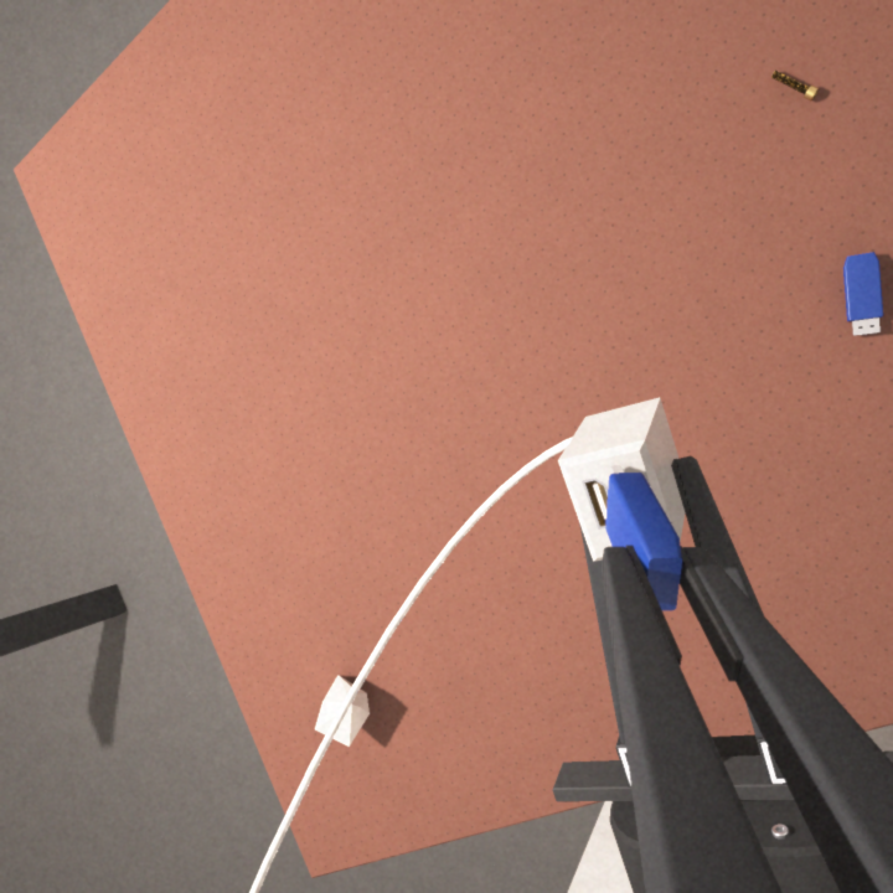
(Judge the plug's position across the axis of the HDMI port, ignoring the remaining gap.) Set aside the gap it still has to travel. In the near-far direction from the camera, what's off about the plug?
It's too near the camera.

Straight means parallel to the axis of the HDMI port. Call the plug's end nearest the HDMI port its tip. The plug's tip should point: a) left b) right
b

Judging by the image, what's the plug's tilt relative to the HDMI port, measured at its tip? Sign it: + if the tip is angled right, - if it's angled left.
-21.2°

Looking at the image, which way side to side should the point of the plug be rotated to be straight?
Right

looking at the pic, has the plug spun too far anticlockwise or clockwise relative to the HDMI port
clockwise

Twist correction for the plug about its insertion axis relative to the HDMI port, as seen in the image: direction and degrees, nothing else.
counterclockwise 20.7°

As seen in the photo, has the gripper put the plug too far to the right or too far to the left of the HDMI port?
It has put it too far to the right.

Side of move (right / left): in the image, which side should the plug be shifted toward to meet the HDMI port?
Left

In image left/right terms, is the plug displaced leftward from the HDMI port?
No
